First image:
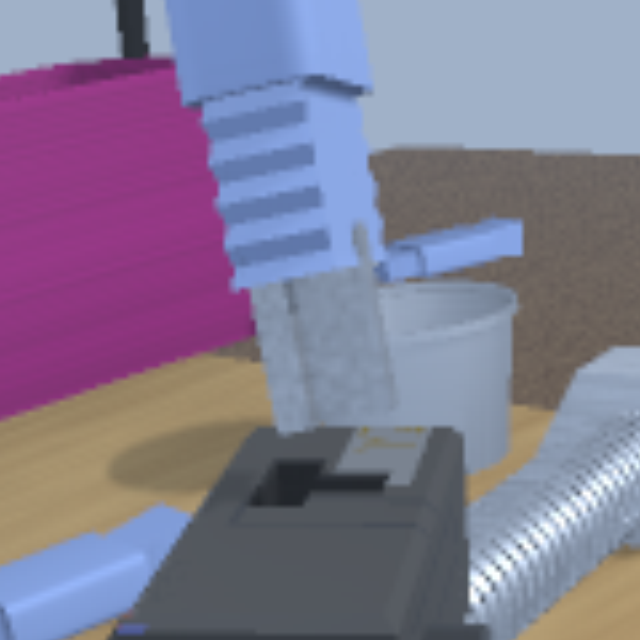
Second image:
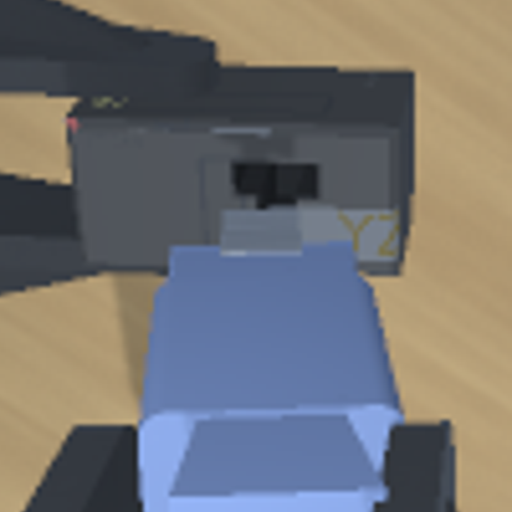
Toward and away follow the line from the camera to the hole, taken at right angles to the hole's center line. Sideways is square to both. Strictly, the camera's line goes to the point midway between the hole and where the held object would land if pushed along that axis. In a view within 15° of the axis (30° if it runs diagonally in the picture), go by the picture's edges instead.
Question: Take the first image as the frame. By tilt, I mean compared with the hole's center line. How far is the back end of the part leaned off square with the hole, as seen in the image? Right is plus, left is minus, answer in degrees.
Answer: -7°
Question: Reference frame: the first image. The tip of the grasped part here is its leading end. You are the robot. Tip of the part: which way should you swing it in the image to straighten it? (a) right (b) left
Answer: b
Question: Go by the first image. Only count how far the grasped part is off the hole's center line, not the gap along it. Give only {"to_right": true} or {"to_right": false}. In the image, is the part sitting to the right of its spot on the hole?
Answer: {"to_right": true}
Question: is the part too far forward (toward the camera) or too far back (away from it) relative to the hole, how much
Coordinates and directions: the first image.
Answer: too far forward, 1 mm
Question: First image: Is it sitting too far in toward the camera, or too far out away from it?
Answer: Too far in toward the camera
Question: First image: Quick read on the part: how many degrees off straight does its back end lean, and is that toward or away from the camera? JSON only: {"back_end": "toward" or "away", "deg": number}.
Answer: {"back_end": "away", "deg": 13}
